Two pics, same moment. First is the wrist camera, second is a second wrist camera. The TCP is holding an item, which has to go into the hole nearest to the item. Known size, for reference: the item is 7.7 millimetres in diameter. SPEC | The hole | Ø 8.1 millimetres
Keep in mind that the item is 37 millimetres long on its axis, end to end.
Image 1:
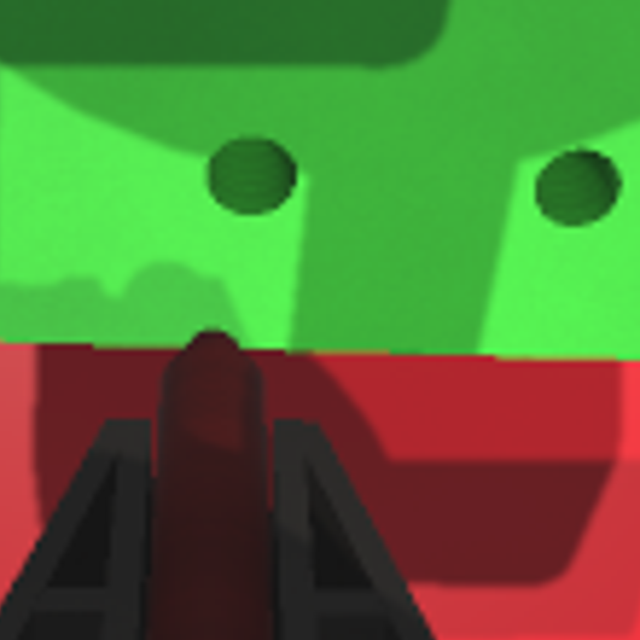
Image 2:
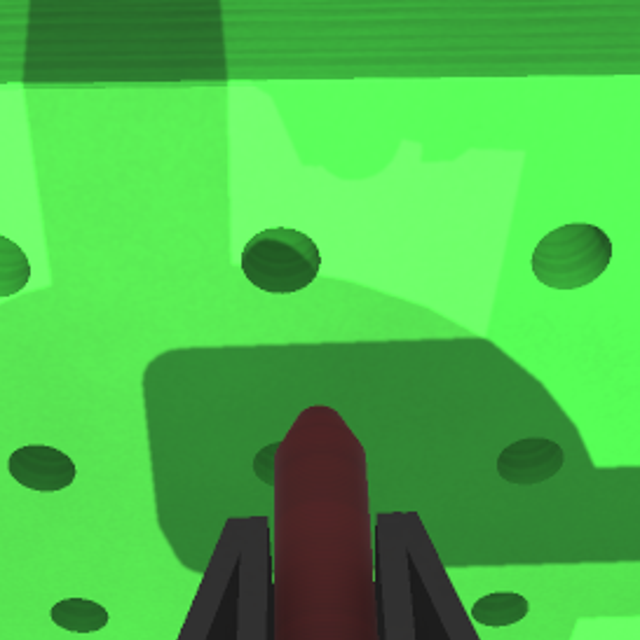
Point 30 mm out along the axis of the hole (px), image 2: (281, 474)
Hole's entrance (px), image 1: (251, 176)
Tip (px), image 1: (212, 350)
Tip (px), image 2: (318, 422)
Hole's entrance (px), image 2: (280, 261)

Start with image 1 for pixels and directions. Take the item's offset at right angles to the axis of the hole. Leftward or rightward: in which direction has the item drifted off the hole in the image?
Leftward

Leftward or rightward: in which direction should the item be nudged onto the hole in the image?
Rightward
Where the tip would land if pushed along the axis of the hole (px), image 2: (313, 252)
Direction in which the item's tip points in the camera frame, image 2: [-0.01, -0.77, 0.64]
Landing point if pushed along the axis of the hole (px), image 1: (213, 185)

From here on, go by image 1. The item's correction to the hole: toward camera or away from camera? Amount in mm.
Toward camera, 0.9 mm.

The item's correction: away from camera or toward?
Toward the camera.
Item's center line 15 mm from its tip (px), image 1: (211, 479)
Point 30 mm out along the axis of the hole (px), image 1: (258, 383)
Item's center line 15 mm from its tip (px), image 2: (323, 554)
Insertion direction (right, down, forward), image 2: [-0.01, -0.77, 0.64]
